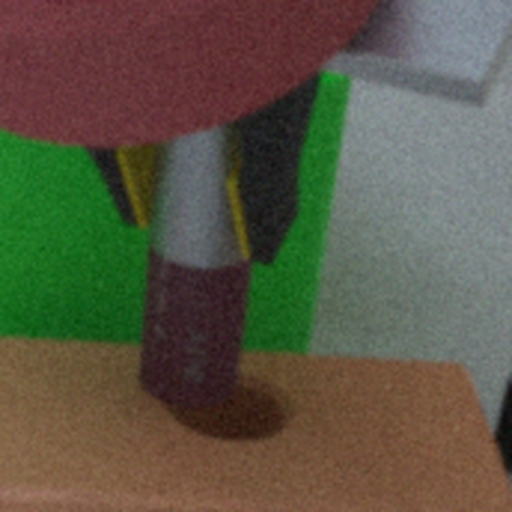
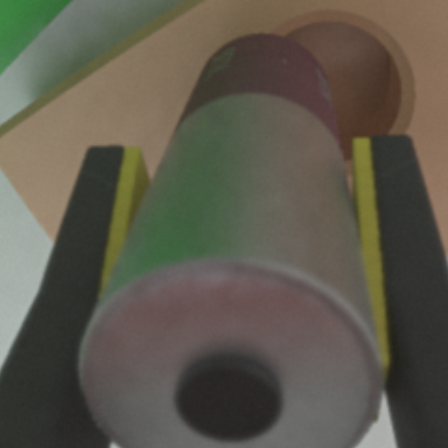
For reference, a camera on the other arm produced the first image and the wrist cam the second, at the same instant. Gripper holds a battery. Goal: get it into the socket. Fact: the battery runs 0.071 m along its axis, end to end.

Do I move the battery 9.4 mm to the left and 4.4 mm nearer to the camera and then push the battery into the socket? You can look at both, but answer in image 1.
No. That move goes the wrong way. Tilt the battery's tail end 4° further from the camera, pivoting on its tip. Shift the battery 9.4 mm to the right and 4.4 mm nearer to the camera. Then guide it straight in.
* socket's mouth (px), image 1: (230, 405)
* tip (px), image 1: (188, 379)
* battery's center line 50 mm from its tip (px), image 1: (209, 164)
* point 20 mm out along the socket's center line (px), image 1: (240, 321)
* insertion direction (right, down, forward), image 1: [-0.06, 0.81, 0.59]
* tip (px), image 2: (262, 98)
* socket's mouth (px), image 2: (329, 96)
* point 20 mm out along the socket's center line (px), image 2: (333, 129)
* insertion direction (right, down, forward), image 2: [0.03, -0.34, 0.94]
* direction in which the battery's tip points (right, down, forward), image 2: [0.00, -0.40, 0.92]
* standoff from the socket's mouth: 2.3 mm
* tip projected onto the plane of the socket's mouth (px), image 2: (263, 95)
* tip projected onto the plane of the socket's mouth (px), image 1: (187, 389)
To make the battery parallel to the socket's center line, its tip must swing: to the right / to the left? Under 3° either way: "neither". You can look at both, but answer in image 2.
neither
